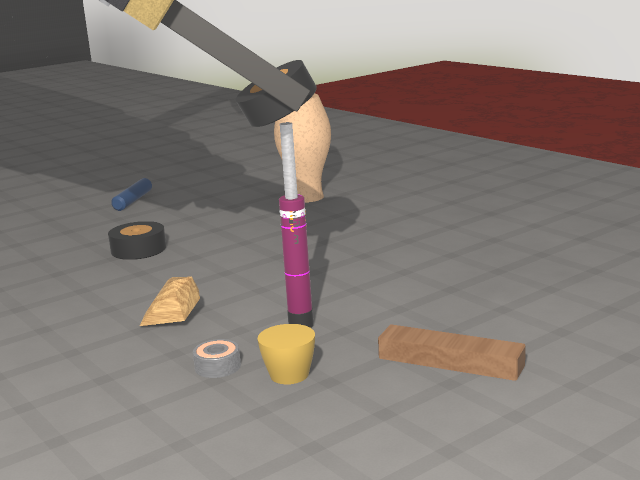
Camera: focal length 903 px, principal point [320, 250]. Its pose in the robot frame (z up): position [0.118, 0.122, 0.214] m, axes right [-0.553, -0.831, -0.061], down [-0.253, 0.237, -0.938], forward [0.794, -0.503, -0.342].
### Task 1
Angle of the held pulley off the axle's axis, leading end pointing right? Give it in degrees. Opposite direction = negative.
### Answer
26
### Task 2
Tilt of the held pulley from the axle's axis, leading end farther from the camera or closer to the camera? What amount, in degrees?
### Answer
farther, 5°
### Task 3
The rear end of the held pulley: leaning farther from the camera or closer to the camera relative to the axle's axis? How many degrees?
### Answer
closer, 5°
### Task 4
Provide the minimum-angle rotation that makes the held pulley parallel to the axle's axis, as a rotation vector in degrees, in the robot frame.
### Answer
[24, -9, 0]
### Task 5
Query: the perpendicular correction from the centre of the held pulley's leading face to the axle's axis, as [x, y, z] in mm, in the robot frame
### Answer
[1.6, -1.4, 0.0]
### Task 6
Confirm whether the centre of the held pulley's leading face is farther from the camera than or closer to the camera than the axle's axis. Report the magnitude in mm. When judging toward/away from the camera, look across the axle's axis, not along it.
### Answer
Unclear from this view: probably between 8 mm closer and 4 mm farther. I'd look again from closer, or from another side.
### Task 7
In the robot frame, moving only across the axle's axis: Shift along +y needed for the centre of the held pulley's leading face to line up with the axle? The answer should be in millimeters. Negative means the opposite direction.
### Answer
-1
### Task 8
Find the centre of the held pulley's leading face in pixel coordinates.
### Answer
[283, 106]
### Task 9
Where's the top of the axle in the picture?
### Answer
[285, 123]
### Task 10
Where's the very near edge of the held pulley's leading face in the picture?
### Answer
[286, 116]
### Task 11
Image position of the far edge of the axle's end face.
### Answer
[285, 122]
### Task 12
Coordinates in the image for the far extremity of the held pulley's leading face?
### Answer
[282, 97]
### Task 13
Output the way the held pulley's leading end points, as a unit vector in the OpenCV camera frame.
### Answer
[0.48, 0.78, 0.39]
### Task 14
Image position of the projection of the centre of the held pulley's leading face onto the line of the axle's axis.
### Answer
[284, 105]
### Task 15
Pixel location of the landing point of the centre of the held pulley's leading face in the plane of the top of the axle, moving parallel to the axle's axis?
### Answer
[285, 124]
